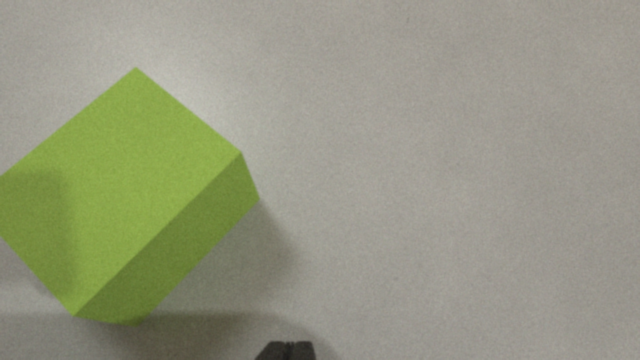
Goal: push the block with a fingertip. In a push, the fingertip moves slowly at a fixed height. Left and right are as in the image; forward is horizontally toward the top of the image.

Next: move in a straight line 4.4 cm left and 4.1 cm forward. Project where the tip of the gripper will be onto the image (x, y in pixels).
(161, 221)

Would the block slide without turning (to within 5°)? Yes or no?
Yes
